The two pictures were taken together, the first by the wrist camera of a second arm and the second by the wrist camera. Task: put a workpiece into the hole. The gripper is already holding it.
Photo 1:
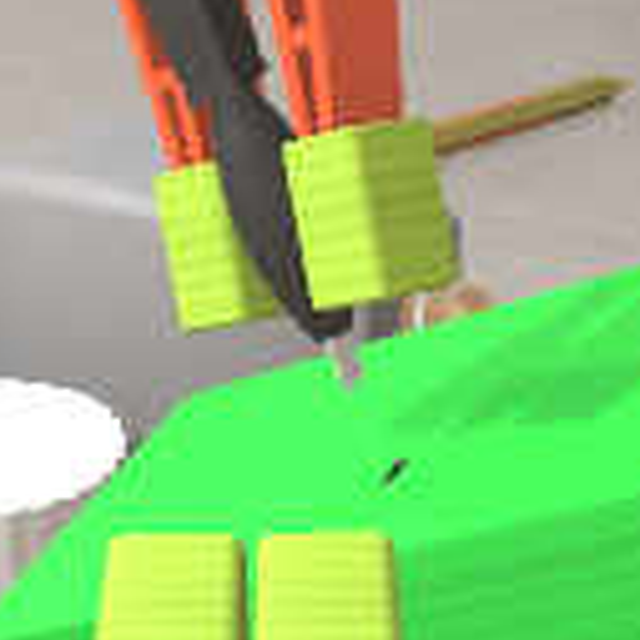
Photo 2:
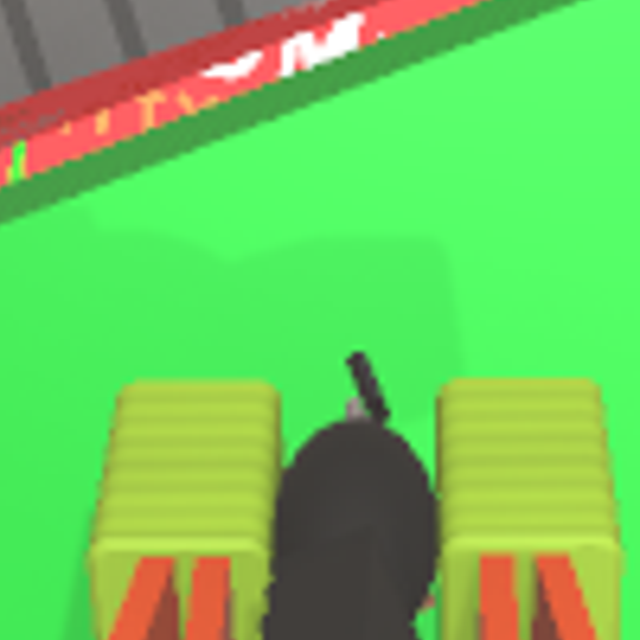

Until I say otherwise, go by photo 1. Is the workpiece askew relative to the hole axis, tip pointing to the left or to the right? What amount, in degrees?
0 degrees
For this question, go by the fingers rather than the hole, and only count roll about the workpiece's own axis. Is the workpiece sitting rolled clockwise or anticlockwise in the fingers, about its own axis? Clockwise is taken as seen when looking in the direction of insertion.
anticlockwise
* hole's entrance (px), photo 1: (395, 470)
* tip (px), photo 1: (355, 381)
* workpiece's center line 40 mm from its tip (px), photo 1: (203, 27)
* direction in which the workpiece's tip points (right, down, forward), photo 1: [0.39, 0.88, 0.26]
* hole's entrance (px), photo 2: (368, 388)
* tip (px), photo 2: (365, 429)
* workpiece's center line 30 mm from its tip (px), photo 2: (352, 591)
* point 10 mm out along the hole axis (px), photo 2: (365, 429)
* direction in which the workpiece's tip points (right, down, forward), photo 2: [0.02, -0.20, 0.98]
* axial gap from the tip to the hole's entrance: 11 mm
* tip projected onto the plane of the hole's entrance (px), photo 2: (368, 385)
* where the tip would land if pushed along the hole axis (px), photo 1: (394, 471)
